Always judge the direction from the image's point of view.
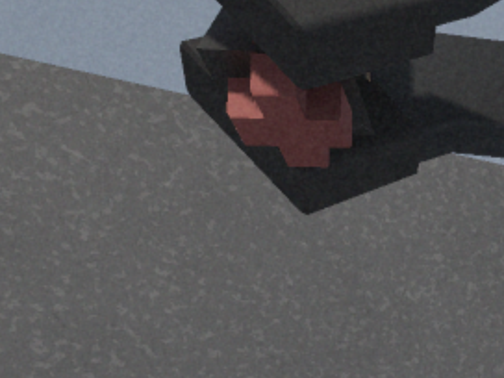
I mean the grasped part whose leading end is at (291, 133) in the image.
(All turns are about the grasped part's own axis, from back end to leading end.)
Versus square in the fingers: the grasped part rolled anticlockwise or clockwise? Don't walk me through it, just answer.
Anticlockwise
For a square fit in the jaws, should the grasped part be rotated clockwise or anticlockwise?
Clockwise
